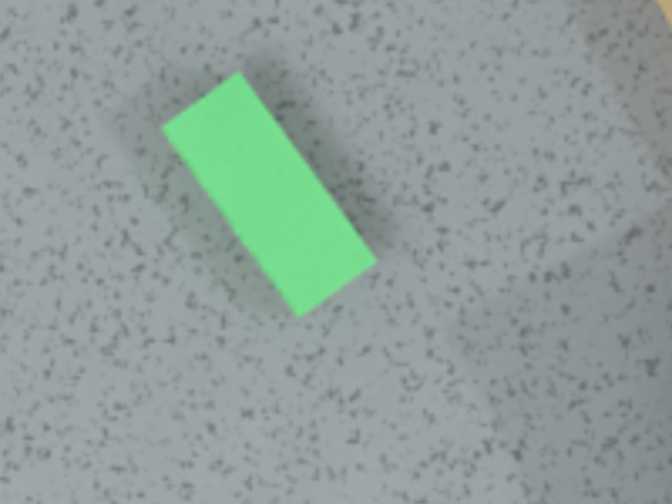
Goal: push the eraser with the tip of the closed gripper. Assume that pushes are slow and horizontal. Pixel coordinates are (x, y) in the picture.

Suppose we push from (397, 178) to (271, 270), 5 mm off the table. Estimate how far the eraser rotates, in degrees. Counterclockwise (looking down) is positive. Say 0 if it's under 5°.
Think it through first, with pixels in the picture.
In the picture, it goes mostly left.
The center of mass is at (268, 195).
The push's line passes below the center of mass.
Pushing left, below the center of mass, turns it clockwise.
Answer: -54
